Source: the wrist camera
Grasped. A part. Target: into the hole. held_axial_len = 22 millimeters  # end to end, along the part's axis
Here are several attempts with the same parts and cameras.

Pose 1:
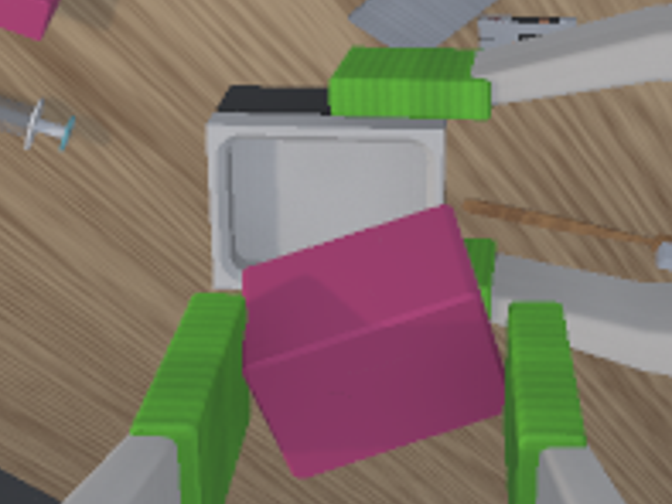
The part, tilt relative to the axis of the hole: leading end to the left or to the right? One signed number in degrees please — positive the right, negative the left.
-13
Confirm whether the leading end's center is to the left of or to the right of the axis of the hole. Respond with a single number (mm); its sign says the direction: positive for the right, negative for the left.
9.6
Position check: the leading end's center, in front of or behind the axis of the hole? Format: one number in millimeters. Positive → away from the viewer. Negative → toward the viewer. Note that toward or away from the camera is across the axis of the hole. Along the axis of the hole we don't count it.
-3.6
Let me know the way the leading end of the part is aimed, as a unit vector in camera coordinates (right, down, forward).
[-0.17, -0.45, 0.88]

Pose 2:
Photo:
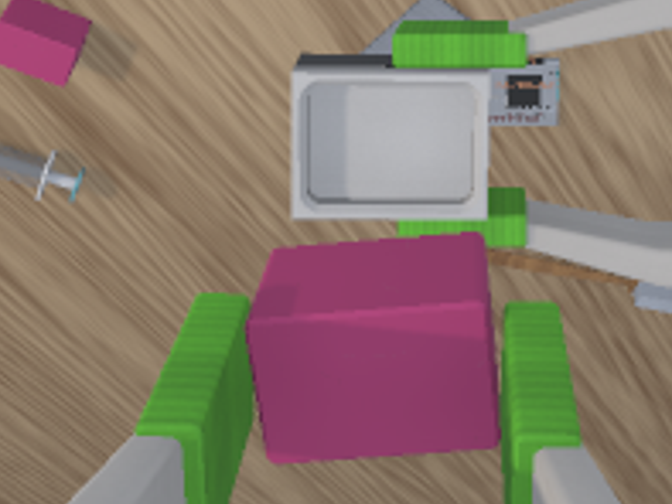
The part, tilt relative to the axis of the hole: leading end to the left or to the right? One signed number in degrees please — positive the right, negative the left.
3
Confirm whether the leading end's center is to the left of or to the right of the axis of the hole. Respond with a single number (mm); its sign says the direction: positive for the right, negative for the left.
0.0
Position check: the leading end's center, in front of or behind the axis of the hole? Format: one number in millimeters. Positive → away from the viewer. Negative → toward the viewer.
6.6
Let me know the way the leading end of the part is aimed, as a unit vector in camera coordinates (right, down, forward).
[0.02, -0.29, 0.96]

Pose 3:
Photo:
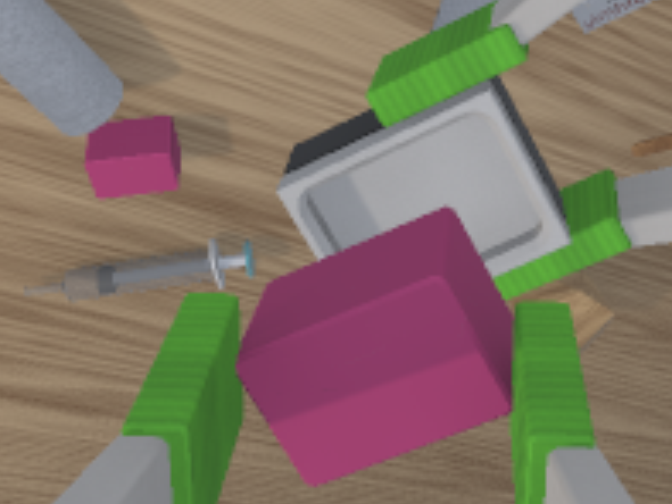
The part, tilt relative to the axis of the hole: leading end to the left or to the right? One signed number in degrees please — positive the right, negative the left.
3
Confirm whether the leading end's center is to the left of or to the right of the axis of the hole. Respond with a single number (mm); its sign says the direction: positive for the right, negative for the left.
-4.3
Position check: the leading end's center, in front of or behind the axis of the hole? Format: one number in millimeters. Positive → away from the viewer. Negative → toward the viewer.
2.0
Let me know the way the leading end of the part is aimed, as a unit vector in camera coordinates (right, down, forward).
[0.08, -0.30, 0.95]

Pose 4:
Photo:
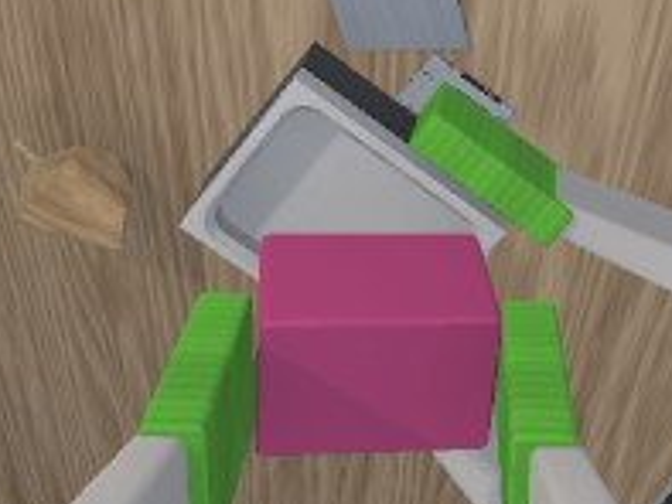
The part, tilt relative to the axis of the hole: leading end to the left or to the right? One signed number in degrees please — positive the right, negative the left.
-10
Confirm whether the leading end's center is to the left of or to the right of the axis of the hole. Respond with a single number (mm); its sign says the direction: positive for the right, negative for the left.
5.9
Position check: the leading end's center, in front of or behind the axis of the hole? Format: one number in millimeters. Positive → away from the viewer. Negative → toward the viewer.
4.1
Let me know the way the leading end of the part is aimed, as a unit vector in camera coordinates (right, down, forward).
[-0.13, -0.39, 0.91]

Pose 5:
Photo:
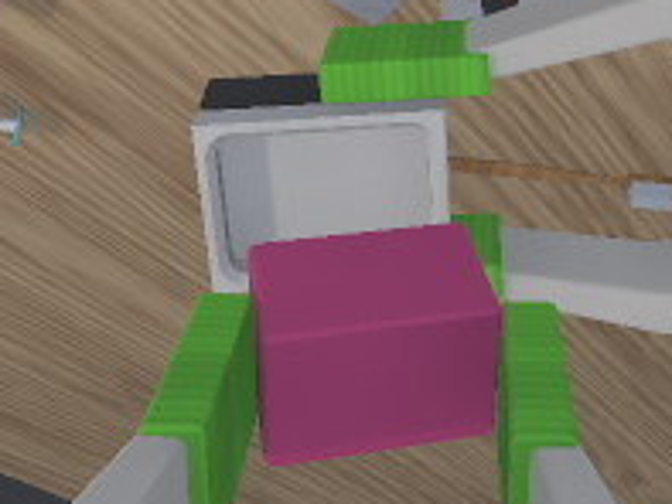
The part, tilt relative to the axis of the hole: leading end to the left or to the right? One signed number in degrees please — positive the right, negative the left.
-10
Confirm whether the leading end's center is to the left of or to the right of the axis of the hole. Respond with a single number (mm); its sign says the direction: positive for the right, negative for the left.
5.8
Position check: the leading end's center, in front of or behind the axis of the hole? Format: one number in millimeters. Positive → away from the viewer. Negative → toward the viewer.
2.6
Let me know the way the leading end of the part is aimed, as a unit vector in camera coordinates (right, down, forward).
[-0.23, -0.42, 0.87]

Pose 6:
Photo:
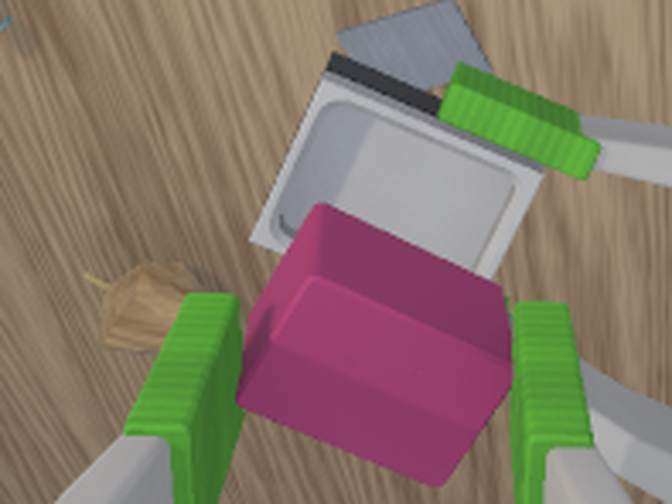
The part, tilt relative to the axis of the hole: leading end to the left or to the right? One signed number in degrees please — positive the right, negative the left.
-3
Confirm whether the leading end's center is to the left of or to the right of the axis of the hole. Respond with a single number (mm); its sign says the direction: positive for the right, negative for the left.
-2.0
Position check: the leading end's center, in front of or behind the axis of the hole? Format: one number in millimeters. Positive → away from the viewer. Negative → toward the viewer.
5.7
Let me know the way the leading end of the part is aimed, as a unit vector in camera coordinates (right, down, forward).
[-0.06, -0.33, 0.94]

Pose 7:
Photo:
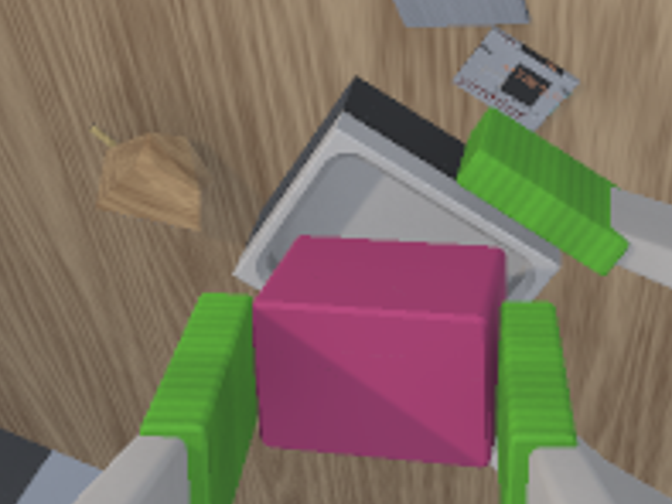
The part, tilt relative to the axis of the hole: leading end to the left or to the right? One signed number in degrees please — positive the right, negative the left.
7
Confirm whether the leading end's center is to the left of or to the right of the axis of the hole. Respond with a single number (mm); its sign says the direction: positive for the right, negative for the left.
2.2
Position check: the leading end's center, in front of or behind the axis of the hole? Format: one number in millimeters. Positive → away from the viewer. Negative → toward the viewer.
0.7
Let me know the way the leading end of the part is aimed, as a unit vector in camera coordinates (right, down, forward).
[0.18, -0.27, 0.95]

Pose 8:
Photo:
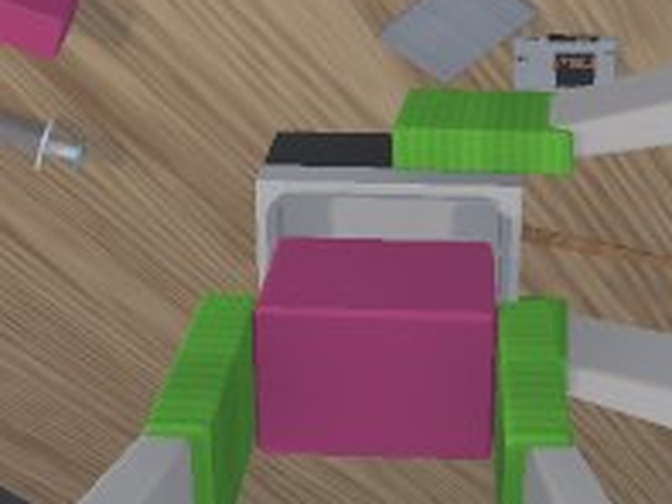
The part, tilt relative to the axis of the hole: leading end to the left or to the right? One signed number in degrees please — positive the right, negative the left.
0
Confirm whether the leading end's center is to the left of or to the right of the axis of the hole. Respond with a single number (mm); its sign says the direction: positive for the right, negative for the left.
0.0
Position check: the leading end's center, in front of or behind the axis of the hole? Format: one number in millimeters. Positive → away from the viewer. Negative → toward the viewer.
0.0
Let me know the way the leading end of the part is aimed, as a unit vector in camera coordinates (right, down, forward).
[0.02, -0.29, 0.96]
